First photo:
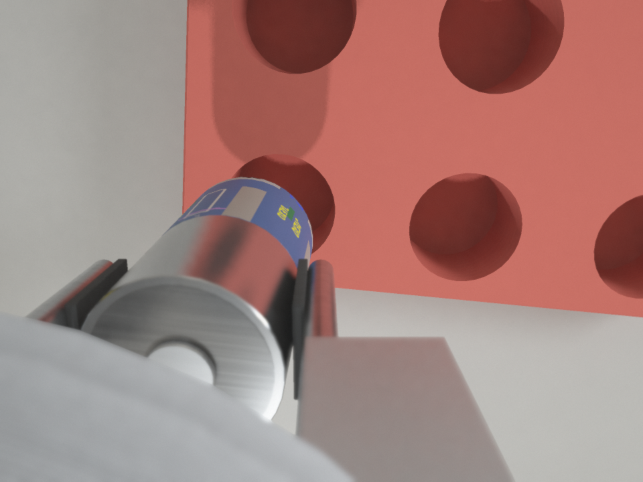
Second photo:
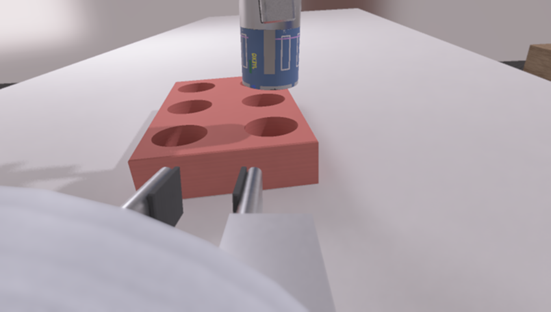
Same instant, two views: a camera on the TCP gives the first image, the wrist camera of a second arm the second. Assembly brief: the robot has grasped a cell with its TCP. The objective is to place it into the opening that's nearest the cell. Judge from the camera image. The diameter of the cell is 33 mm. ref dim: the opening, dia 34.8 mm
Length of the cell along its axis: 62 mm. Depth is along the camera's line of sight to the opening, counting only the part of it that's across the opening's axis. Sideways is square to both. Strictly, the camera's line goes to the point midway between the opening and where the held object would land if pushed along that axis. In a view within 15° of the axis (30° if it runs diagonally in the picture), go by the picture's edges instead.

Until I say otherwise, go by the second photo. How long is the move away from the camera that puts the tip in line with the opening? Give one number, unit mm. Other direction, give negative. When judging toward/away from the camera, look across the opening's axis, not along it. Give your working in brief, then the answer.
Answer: The second photo: tip at (270, 82), opening at (271, 126)
The first photo: tip at (249, 239), opening at (278, 210)
Let g be the gap along the axis, d the offset away from the second photo's camera, and s the offset to the right in the second photo
s ≈ 1.2 mm
In the second photo it looks 25.6 mm out along the axis: 0.93 g + 0.37 d = 25.6
In the first photo it looks -4.5 mm across the axis (right is positive): 0.98 d + 0.19 s = -4.5
Solving: g = 29.4 mm, d = -4.8 mm
Final answer: +4.8

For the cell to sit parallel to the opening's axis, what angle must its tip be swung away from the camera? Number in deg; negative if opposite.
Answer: -2

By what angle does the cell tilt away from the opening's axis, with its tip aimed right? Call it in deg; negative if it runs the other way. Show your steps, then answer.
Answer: Tip at (270, 82)
30 mm back along its center line: (270, 28)
If it were straight, that would be at (266, 28)
The difference has a component of 3.4 px right
At about 1.82 px/mm, that's 3.4 / 1.82 = 1.9 mm
Its back end leans asin(1.9 / 30) = 4° that way, so its tip points left
Final answer: -4
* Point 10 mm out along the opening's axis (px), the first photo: (275, 218)
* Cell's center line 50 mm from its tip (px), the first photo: (198, 336)
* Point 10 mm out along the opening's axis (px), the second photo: (270, 111)
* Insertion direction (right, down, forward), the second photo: [0.06, 0.89, 0.45]
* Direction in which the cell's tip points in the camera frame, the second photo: [0.00, 0.88, 0.47]
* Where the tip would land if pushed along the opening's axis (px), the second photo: (273, 128)
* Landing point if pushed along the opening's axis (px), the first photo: (262, 211)
